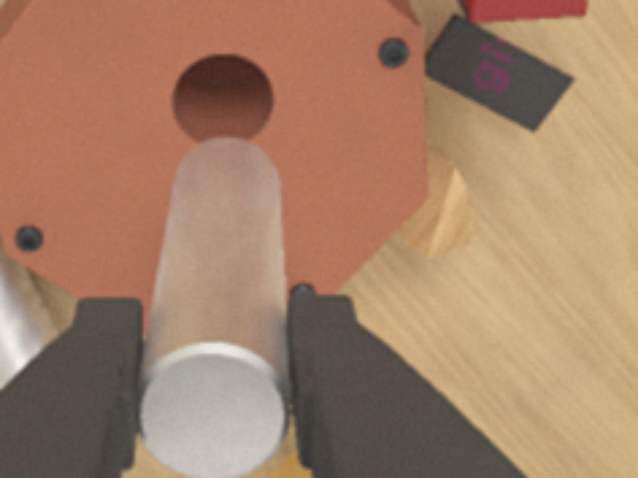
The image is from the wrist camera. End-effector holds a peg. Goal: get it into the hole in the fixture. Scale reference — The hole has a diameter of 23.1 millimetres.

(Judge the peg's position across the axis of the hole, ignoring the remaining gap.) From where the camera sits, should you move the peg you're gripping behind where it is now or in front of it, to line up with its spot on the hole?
In front
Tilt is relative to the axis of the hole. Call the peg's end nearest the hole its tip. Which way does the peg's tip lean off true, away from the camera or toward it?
Away
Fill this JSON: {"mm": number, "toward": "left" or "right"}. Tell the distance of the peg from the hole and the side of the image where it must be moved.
{"mm": 1.2, "toward": "right"}
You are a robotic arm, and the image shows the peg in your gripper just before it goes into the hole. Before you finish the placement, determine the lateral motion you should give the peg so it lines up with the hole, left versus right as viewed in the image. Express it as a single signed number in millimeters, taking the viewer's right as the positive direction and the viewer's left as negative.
+1.2 mm
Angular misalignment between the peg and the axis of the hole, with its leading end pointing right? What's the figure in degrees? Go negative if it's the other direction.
3
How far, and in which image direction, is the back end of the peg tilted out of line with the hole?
3° to the left
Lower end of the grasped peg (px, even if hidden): x=226, y=186
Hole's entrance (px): x=222, y=101
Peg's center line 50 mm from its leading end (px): x=220, y=283
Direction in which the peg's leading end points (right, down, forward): [0.05, -0.42, 0.91]
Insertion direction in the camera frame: [-0.02, -0.56, 0.83]
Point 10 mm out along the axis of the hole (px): x=225, y=121
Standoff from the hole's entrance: 33.4 mm
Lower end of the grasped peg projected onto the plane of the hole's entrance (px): x=219, y=116
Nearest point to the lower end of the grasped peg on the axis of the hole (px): x=230, y=170
